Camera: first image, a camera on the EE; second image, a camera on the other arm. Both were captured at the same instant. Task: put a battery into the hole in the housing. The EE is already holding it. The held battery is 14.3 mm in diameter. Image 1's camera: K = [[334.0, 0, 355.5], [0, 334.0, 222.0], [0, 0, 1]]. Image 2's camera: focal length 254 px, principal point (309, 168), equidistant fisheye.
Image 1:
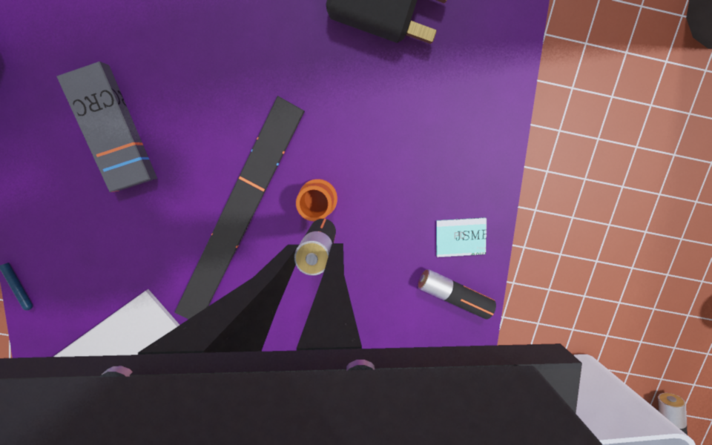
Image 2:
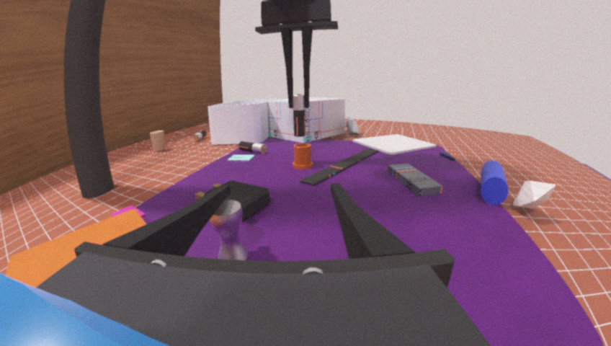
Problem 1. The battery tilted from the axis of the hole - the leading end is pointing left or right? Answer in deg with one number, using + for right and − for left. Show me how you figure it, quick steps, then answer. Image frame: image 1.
Leading end at (322, 231)
50 mm back along its center line: (311, 258)
If it were straight, that would be at (312, 258)
The difference has a component of 0.5 px left
At about 2.52 px/mm, that's 0.5 / 2.52 = 0.2 mm
Its rear end leans asin(0.2 / 50) = 0° that way
Answer: 0

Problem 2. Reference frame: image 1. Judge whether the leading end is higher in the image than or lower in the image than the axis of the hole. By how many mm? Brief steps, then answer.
Leading end at (322, 231), hole at (313, 203)
Gap along the axis ≈ 8.3 mm
Pushed straight in, it lands at (324, 227)
Its miss has a component of 24.1 px toward the bottom of the picture
Scale that way ≈ 1.74 px/mm
Offset = 24.1 / 1.74 = 13.9 mm
Answer: Lower, 13.9 mm

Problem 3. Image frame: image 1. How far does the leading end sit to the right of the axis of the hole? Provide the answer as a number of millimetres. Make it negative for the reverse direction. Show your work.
Leading end at (322, 231), hole at (313, 203)
Gap along the axis ≈ 8.3 mm
Pushed straight in, it lands at (324, 227)
Its miss has a component of 9.7 px right
Scale that way ≈ 1.77 px/mm
Offset = 9.7 / 1.77 = 5.5 mm
Answer: 5.5
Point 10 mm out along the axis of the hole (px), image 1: (311, 206)
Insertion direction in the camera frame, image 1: [-0.01, -0.19, 0.98]
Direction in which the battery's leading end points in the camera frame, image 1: [-0.01, -0.19, 0.98]
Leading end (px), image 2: (299, 135)
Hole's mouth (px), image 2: (302, 145)
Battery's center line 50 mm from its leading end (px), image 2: (298, 95)
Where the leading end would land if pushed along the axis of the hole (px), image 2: (299, 142)
